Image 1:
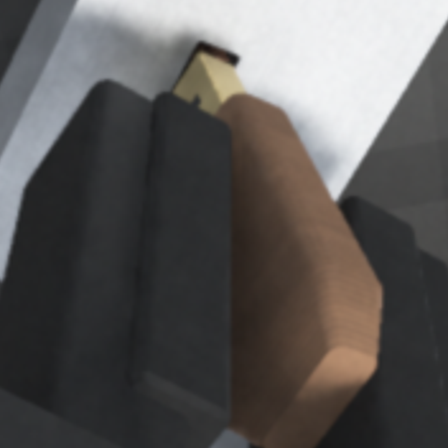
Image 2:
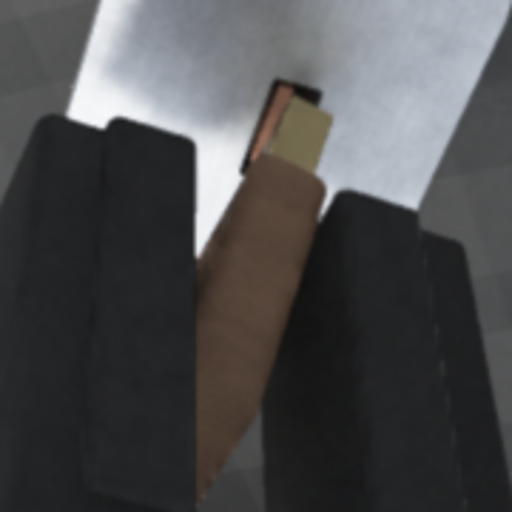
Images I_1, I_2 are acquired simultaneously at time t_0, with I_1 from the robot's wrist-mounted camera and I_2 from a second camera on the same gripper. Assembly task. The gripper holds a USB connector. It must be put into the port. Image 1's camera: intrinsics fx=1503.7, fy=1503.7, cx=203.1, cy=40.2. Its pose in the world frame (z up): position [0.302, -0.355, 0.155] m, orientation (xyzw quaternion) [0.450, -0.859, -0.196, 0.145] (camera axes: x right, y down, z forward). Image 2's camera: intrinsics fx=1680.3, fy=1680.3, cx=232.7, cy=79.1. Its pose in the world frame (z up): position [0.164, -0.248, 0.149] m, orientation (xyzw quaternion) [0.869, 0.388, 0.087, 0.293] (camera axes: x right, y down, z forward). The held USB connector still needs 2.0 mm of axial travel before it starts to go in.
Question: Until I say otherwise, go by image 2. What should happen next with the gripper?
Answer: Swing the USB connector's back end 10° to the right, pivoting on its tip. Turn it 6° anticlockwise, as seen from its back end. Move the USB connector 1.0 mm to the left. Then slide it straight in.
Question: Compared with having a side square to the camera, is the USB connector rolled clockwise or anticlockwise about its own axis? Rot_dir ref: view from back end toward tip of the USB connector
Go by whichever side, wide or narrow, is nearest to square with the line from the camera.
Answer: Clockwise
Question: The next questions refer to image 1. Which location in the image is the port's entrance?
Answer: (194, 96)
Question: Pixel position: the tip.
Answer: (186, 104)
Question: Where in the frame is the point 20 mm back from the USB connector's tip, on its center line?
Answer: (236, 216)
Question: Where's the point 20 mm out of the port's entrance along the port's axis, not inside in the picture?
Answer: (208, 204)
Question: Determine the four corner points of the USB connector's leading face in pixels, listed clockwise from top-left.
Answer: (198, 50), (234, 66), (174, 156), (138, 142)
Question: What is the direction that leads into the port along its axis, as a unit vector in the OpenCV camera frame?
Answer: [-0.07, -0.47, 0.88]
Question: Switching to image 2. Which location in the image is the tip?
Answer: (288, 147)
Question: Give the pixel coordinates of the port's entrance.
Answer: (279, 133)
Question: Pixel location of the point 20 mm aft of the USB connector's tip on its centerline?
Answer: (238, 285)
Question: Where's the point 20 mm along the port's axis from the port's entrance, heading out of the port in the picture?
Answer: (267, 272)
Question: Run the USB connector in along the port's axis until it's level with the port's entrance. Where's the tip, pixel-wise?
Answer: (289, 134)
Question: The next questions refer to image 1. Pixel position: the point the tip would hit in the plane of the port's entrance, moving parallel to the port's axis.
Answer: (185, 94)
